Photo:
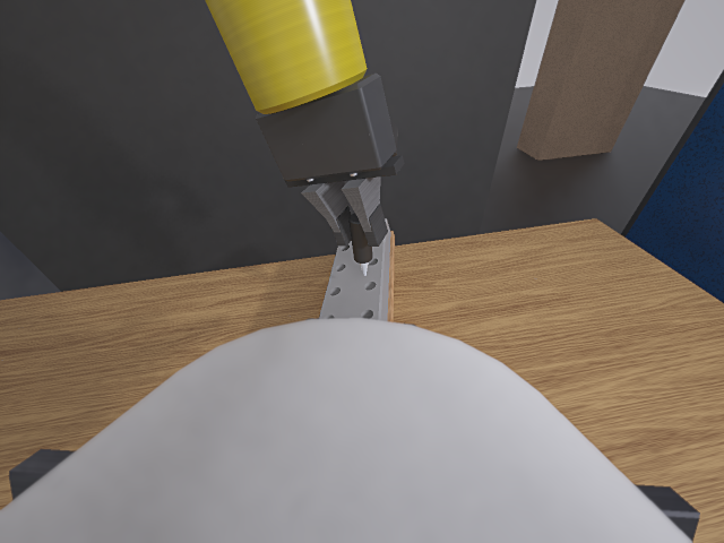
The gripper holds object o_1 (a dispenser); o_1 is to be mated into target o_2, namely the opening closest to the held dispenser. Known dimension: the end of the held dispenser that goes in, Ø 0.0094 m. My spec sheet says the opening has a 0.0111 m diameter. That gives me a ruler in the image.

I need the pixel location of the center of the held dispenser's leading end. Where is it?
[365, 275]

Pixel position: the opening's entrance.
[370, 285]

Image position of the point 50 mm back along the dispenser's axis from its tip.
[360, 228]

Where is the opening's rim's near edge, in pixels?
[371, 289]

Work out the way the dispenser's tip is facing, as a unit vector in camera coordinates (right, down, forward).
[0.08, 0.73, 0.68]

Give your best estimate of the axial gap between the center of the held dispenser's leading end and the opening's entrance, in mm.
15 mm

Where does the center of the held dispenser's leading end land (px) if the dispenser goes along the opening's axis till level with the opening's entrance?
[369, 287]

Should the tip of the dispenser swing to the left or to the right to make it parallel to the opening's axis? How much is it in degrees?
Right, 12°

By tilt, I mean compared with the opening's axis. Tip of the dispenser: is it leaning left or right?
Left.

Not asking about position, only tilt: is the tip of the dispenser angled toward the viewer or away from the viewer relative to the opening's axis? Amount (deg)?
Away, 7°

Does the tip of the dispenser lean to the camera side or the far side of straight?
It leans to the far side, by 7°.

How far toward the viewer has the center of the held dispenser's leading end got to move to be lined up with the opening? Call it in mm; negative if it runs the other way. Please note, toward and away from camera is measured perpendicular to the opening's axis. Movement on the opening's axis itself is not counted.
-2
